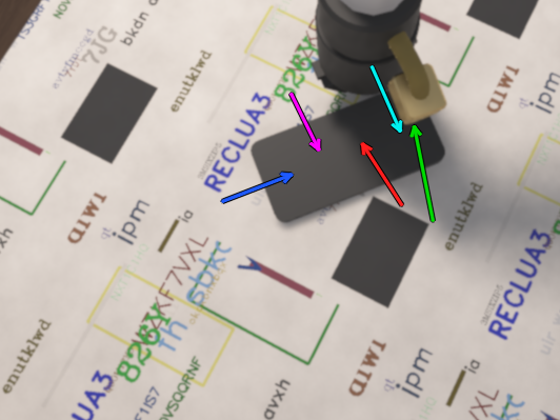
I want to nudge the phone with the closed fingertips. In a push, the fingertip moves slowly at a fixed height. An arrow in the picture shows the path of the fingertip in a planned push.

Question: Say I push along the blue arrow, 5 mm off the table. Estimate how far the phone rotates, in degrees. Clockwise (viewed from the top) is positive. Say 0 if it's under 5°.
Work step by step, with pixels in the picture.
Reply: The push goes from (222, 201) to (291, 174).
In the picture, it goes mostly right.
The center of mass is at (347, 152).
The push's line passes through the center of mass.
Pushing right, through the center of mass, slides it with almost no turn.
Answer: 0
